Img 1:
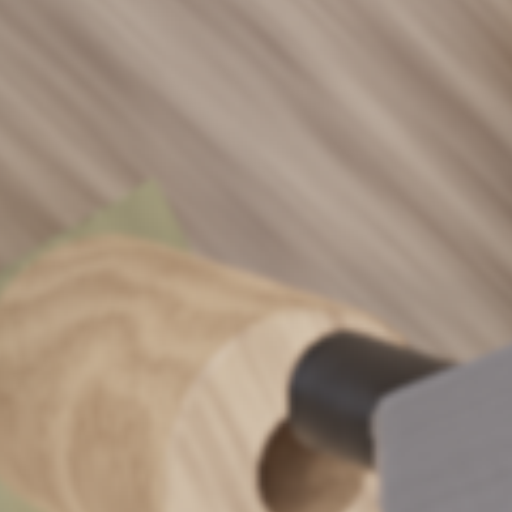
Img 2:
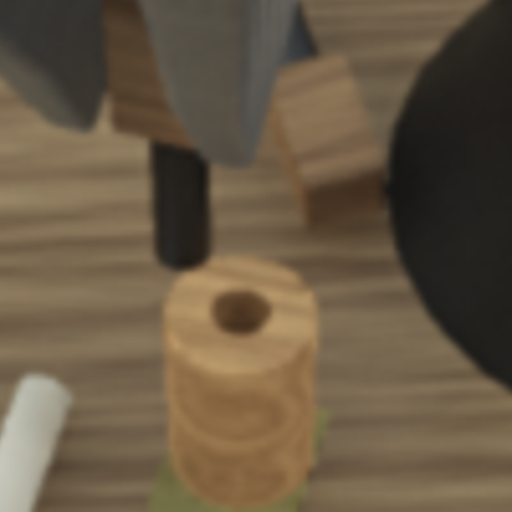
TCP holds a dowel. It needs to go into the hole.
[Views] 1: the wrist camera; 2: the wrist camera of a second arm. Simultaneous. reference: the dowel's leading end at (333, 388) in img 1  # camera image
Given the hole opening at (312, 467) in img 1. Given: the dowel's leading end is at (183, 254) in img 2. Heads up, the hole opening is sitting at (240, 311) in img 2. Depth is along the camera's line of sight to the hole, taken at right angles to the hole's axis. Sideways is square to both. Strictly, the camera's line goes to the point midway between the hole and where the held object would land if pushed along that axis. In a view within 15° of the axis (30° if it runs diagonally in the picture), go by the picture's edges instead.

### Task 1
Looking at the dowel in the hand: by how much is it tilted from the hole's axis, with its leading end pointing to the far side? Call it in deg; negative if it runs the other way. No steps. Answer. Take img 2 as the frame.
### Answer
-0.4
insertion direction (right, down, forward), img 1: [-0.51, -0.03, 0.86]
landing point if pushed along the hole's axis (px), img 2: (185, 297)
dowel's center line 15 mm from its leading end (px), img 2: (179, 167)
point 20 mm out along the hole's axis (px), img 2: (239, 200)

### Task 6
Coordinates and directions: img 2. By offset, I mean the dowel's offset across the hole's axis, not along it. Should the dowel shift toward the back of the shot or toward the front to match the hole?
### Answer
Toward the front

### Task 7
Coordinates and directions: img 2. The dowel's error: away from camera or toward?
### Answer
Away from the camera.
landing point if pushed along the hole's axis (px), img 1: (264, 362)
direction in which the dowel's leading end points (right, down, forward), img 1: [-0.51, -0.02, 0.86]

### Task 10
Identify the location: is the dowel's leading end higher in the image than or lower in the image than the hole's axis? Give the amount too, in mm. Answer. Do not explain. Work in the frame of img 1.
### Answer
4.5 mm higher

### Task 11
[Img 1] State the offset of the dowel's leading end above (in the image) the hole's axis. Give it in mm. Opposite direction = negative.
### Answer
+4.5
